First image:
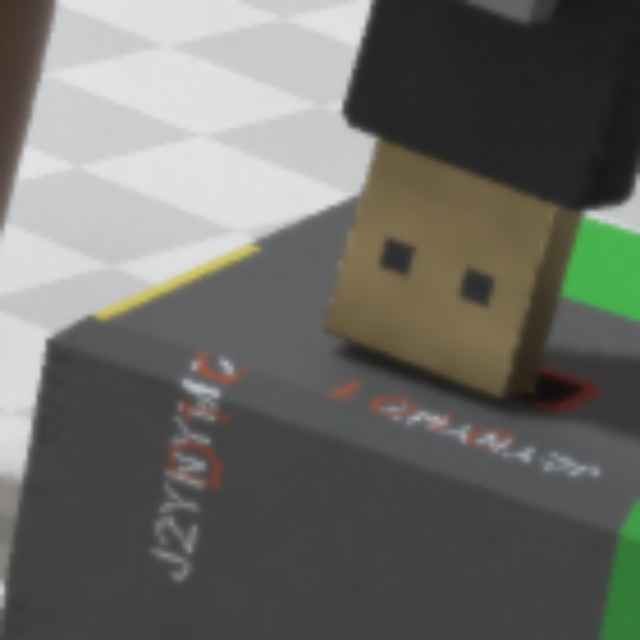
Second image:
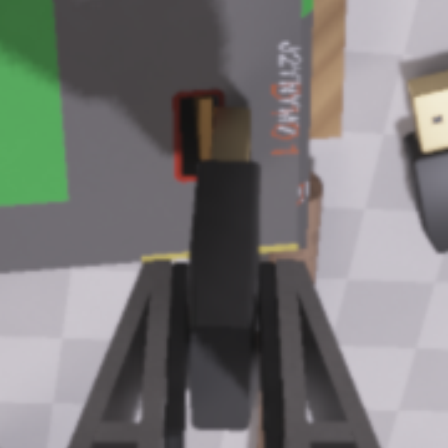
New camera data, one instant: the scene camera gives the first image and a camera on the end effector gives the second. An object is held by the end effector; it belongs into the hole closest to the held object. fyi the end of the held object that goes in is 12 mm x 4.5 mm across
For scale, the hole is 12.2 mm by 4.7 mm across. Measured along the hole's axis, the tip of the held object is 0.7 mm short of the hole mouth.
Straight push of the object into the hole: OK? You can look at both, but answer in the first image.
Not yet. Tilt the object's rear end 6° left and 6° to the near side, pivoting on its tip. Move the object 2.9 mm right and 3.0 mm to the far side. Then slide it straight in.

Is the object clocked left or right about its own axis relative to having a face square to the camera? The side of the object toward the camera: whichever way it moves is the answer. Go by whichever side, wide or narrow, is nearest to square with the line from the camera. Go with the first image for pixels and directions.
Left
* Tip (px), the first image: [427, 363]
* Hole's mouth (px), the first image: [477, 366]
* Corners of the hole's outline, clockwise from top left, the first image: [367, 344], [403, 327], [588, 388], [553, 407]
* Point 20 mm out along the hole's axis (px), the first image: [536, 39]
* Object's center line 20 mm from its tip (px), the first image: [520, 32]
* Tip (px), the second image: [232, 147]
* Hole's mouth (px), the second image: [199, 136]
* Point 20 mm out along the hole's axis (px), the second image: [215, 262]
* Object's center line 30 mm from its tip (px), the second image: [221, 343]
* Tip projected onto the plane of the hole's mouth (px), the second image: [232, 143]
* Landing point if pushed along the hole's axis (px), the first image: [425, 374]

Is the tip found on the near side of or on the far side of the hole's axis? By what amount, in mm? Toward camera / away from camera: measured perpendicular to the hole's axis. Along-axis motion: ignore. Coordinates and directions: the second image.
Far side, 1.9 mm

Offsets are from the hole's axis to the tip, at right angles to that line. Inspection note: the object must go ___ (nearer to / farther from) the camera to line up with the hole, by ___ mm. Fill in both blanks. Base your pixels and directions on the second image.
Nearer to, 1.9 mm

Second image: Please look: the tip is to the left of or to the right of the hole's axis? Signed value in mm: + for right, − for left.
3.7

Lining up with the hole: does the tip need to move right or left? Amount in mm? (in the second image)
Left, 3.7 mm
